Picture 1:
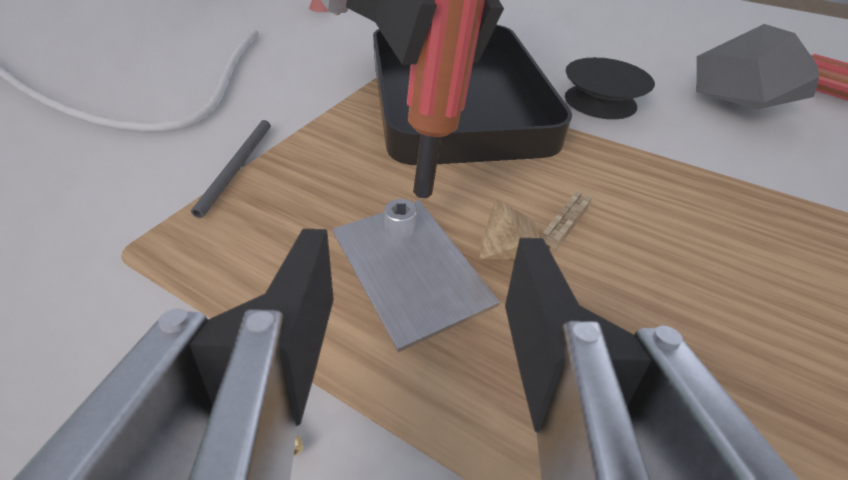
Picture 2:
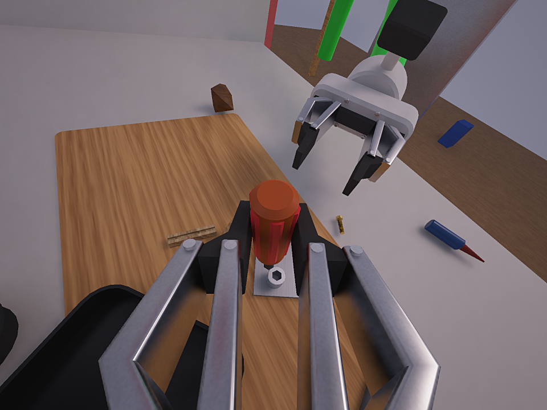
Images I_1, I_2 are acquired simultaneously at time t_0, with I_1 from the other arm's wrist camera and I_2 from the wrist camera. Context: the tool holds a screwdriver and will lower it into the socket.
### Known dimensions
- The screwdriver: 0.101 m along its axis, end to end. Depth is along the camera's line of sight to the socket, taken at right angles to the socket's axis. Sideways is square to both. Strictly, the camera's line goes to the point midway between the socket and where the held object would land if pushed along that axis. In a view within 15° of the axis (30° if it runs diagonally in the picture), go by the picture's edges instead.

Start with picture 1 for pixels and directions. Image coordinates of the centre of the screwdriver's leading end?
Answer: [422, 194]
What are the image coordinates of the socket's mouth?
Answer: [400, 209]
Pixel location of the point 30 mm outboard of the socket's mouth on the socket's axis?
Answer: [399, 157]
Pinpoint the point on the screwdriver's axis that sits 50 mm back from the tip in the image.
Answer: [438, 88]
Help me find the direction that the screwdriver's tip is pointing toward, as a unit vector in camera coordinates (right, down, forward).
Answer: [-0.13, 0.79, 0.61]
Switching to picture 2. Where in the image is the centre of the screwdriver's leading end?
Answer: [268, 264]
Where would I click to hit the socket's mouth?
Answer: [276, 275]
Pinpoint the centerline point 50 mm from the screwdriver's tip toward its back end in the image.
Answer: [270, 241]
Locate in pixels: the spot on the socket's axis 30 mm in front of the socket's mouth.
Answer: [285, 262]
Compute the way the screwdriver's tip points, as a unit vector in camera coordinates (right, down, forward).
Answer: [-0.05, 0.54, 0.84]
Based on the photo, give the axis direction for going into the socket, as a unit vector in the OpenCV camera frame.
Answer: [-0.21, 0.59, 0.78]
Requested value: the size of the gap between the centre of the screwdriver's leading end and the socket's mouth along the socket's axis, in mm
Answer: 10 mm
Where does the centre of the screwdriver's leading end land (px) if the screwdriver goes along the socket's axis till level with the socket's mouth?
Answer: [266, 268]
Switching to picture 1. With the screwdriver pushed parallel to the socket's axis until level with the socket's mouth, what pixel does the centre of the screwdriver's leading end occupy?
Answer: [421, 209]
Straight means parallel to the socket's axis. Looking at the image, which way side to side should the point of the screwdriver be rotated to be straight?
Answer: Right
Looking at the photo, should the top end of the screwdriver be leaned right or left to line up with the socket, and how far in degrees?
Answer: Left, 5.8°
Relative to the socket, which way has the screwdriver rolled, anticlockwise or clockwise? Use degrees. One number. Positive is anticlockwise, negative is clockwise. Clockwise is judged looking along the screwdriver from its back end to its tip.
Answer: 0.0
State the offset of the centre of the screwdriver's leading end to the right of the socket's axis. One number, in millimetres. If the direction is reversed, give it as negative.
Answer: +10
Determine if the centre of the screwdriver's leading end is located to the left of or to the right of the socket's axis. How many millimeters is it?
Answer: right, 10 mm
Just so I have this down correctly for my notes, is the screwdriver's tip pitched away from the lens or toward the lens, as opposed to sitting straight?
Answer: Toward
